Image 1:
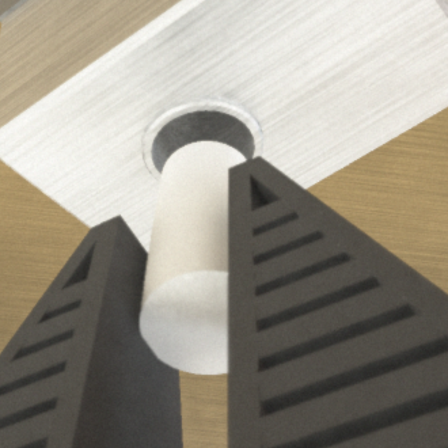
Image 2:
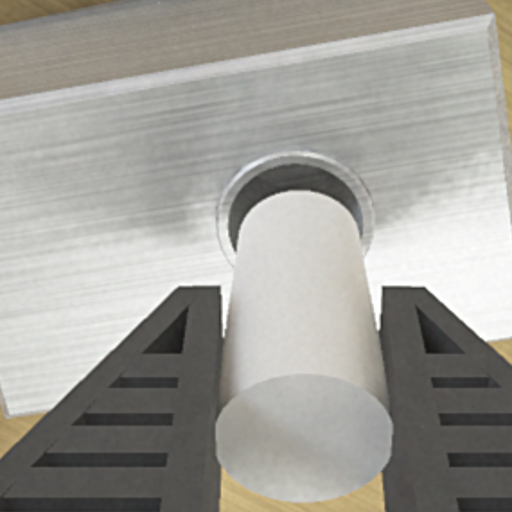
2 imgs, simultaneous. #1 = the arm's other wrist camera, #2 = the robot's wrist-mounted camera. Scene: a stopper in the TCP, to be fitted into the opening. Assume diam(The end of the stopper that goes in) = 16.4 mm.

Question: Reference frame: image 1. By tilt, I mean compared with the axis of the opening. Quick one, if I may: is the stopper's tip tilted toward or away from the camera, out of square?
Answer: Away
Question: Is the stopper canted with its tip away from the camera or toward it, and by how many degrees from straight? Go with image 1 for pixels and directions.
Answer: Tip away from the camera, 10°
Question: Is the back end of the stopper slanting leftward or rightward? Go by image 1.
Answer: It slants leftward.
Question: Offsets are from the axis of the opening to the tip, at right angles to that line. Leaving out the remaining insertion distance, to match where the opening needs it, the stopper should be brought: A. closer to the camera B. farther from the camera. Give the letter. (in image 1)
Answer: A
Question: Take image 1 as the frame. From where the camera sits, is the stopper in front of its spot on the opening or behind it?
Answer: behind
